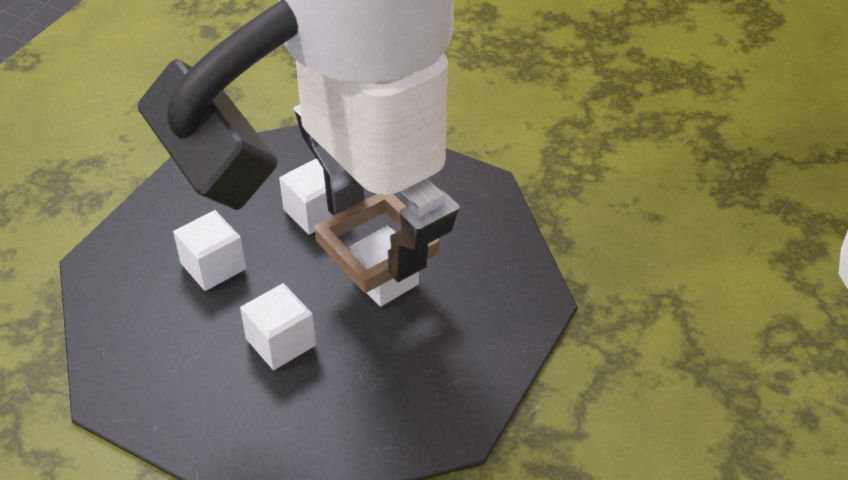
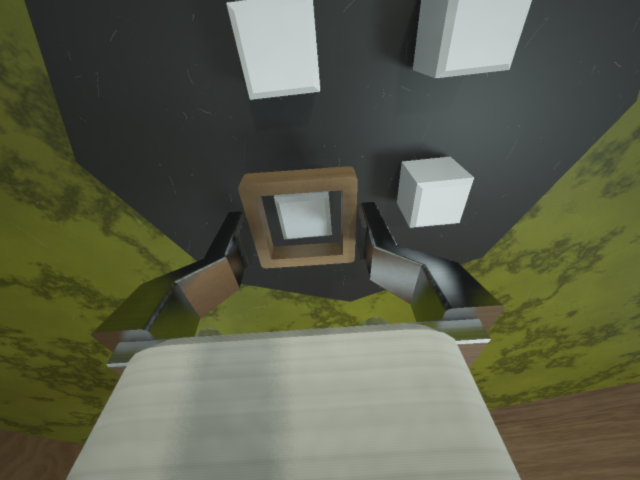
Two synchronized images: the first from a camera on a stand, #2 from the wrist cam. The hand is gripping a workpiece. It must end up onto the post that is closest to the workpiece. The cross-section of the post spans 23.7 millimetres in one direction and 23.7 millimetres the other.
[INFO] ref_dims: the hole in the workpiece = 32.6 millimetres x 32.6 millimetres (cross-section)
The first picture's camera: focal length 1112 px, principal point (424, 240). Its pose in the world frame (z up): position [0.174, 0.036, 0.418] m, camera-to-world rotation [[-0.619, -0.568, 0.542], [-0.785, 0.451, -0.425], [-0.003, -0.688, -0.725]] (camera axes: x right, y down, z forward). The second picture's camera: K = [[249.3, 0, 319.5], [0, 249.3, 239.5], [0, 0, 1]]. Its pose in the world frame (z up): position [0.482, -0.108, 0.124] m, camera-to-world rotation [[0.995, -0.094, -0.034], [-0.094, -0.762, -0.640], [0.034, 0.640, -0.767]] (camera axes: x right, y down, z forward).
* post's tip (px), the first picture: (384, 246)
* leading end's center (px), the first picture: (377, 246)
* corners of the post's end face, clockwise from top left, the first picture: (355, 244), (388, 225), (412, 248), (379, 267)
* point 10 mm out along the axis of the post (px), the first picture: (383, 231)
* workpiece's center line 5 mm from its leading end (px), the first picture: (376, 238)
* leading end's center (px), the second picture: (303, 216)
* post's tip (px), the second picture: (304, 220)
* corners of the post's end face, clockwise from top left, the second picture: (279, 203), (324, 199), (327, 234), (287, 238)
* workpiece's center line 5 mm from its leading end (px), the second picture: (303, 223)
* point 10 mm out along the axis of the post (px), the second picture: (304, 233)
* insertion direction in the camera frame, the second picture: [-0.03, -0.64, 0.77]
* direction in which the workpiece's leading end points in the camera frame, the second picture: [-0.03, -0.64, 0.77]
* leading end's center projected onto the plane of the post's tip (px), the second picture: (303, 212)
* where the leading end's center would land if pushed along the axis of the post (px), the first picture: (377, 250)
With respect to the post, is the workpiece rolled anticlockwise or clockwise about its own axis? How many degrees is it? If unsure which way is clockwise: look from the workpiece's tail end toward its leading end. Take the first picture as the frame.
clockwise, 2°
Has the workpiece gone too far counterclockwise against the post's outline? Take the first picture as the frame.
No
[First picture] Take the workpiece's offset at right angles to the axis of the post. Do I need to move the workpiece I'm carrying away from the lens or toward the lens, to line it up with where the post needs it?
I need to move it away from the lens.
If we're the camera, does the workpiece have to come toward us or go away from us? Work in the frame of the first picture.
away from us
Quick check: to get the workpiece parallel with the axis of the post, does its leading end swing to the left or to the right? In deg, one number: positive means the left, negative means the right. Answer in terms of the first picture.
0
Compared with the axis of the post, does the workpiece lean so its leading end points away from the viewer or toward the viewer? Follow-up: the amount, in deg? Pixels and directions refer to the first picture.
0°
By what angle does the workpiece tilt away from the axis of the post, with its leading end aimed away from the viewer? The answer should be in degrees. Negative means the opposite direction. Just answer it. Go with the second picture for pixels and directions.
0
